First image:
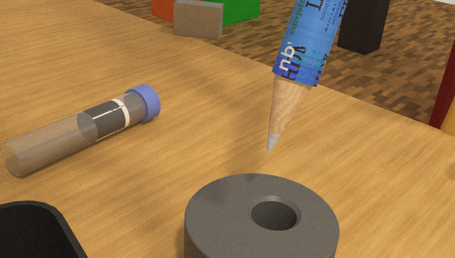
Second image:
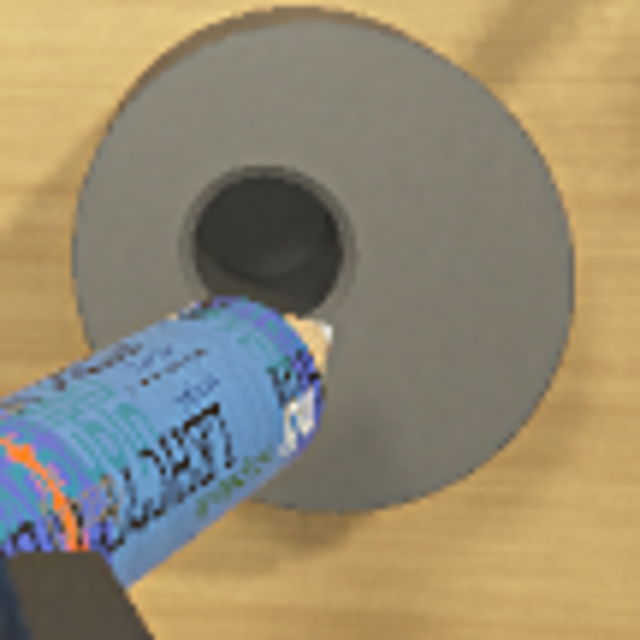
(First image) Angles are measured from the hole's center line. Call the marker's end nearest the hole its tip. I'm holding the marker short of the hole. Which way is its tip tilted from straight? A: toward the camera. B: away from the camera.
A
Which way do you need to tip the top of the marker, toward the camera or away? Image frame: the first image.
toward
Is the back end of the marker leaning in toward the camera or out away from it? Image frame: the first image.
away
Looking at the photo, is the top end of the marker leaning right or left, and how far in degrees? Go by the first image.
Right, 12°
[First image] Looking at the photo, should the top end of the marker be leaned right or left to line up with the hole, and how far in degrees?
Left, 12°
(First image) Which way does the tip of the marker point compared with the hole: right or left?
Left
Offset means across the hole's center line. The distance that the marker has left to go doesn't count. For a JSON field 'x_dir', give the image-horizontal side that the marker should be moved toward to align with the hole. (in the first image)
right
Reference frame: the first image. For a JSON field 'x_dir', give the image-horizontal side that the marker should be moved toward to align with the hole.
right
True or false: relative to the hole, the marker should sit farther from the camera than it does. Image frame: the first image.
True
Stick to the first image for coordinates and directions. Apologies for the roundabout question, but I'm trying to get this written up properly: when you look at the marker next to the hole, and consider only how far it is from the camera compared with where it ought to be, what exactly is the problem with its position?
It's too close to the camera
